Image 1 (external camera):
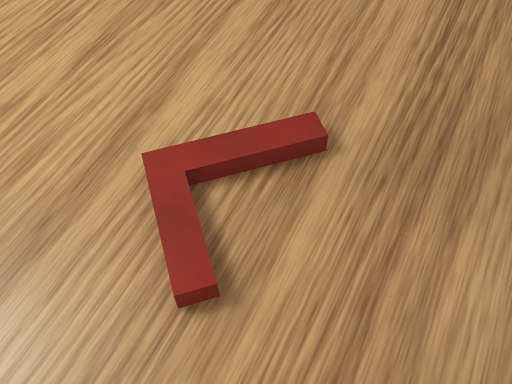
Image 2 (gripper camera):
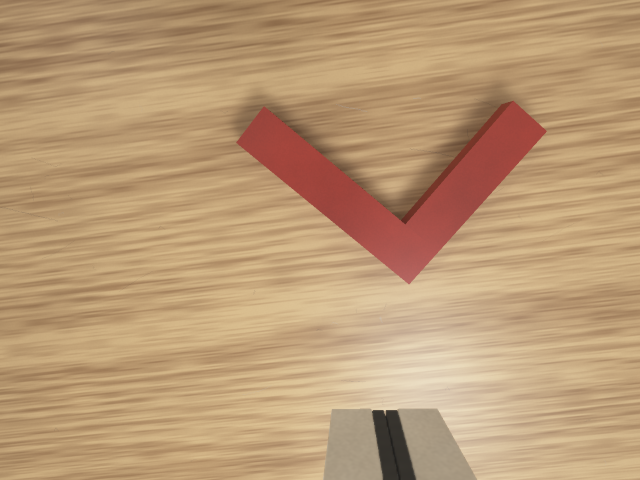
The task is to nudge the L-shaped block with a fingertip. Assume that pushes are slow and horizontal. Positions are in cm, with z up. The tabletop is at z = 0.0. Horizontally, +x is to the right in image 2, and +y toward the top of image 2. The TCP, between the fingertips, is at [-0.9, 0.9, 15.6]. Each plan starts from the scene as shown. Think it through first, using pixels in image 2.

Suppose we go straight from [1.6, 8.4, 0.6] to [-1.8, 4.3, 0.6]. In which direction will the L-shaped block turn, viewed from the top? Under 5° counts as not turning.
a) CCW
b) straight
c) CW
Center of mass: [391, 189]
Path: [400, 122] to [332, 203]
Looking along the push, its line passes 1.9 cm right of the center of mass.
Pushing on the right turns it counterclockwise.
Answer: a

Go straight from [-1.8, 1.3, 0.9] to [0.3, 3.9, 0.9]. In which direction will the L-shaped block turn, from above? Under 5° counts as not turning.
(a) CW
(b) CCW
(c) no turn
Center of mass: [391, 189]
Path: [332, 259] to [373, 211]
The line of the push goes through the center of mass.
That leaves almost no lever to turn it.
Answer: c

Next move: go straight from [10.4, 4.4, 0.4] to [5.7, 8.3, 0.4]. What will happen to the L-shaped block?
Center of mass: [391, 189]
Path: [566, 201] to [481, 125]
Looking along the push, its line passes 5.3 cm right of the center of mass.
Pushing on the right turns it counterclockwise.
Answer: It slides, and turns counterclockwise by about 25° (seen from above).
